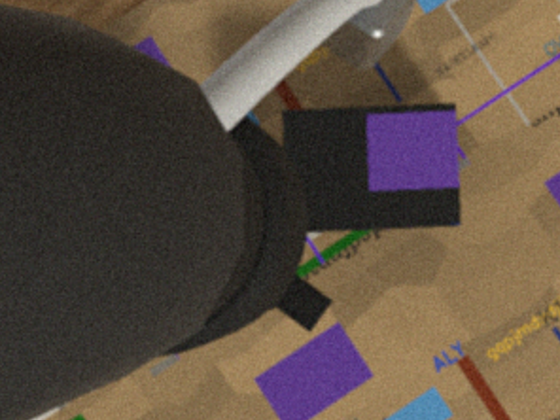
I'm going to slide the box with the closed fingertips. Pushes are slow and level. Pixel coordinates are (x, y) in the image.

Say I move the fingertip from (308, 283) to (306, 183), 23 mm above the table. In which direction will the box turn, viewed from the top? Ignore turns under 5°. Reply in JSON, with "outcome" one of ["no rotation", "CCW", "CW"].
{"outcome": "CW"}
